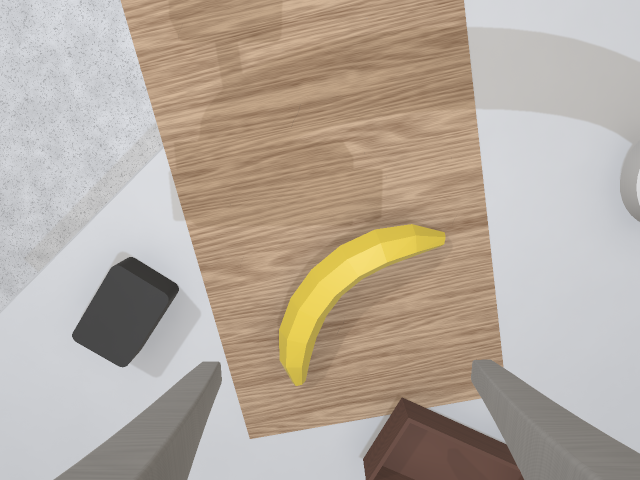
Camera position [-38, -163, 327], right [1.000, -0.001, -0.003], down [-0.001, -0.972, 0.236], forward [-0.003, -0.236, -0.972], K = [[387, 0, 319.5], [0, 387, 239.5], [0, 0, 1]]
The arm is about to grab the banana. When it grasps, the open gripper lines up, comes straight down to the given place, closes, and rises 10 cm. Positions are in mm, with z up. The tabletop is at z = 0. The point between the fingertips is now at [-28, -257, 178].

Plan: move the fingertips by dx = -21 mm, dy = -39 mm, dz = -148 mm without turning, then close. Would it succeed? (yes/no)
no

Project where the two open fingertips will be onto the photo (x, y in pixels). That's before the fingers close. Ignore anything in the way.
[243, 312] and [374, 311]

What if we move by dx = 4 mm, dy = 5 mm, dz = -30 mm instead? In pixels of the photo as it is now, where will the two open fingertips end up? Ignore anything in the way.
[244, 327] and [458, 326]

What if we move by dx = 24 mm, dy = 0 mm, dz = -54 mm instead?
[286, 317] and [477, 316]

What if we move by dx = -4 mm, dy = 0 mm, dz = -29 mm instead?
[227, 339] and [441, 337]
